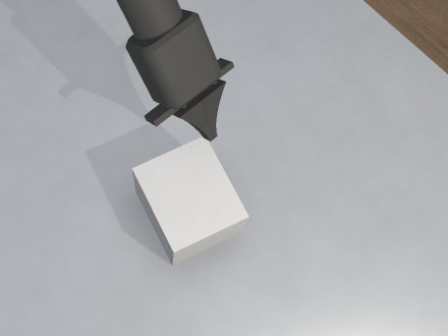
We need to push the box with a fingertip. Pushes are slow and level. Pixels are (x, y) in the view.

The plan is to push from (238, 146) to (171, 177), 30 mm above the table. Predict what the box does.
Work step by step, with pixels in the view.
In the view, it goes mostly left.
The center of mass is at (188, 203).
The push's line passes above the center of mass.
Pushing left, above the center of mass, turns it counterclockwise.
Answer: It slides, and turns counterclockwise by about 45° (seen from above).
